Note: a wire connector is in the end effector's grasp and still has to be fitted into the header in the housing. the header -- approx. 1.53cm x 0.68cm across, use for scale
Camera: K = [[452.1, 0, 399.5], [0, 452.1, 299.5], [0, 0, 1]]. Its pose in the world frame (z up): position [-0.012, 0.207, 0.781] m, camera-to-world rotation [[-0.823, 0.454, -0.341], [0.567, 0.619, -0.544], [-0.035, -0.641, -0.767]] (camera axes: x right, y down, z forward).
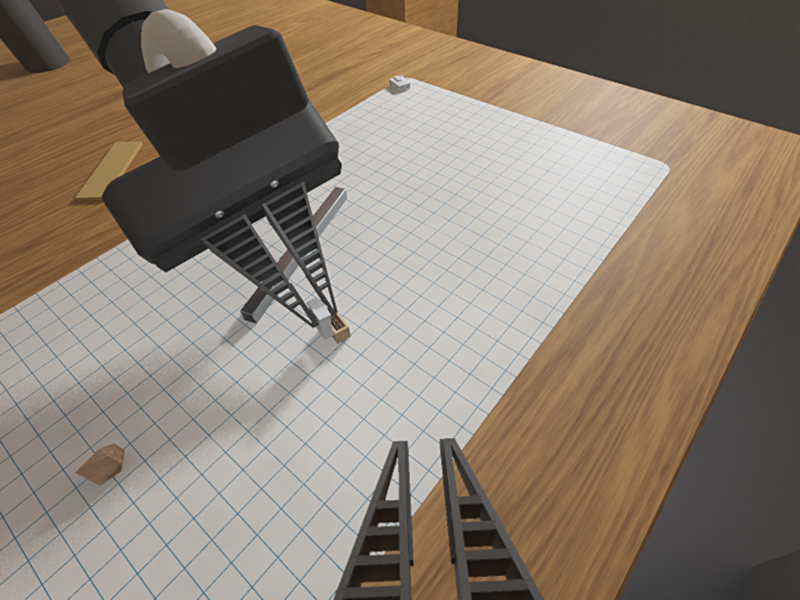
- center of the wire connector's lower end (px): (323, 329)
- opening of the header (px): (334, 320)
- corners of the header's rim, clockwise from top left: (324, 315), (333, 310), (346, 326), (336, 331)
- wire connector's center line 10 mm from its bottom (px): (321, 319)
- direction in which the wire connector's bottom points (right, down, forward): [0.04, 0.67, 0.74]
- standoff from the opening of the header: 0.7 mm
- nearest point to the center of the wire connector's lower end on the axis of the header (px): (334, 319)
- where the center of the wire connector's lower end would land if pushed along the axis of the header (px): (323, 330)
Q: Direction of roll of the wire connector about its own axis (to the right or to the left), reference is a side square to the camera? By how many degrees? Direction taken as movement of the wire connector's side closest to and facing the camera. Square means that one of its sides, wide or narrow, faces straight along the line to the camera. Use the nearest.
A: right, 17 degrees
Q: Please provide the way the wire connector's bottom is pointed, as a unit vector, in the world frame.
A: [0.02, 0.03, -1.00]
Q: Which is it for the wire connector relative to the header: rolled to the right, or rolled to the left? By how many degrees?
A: 0 degrees
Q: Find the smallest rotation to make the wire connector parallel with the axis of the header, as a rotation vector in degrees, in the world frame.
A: [-2, 1, 0]
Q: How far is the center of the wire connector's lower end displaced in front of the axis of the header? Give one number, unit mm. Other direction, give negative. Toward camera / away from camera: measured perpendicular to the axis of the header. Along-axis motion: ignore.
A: 5.3
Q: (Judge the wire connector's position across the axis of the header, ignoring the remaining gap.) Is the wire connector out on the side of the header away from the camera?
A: No
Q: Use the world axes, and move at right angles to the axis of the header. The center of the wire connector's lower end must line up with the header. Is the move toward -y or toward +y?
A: -y
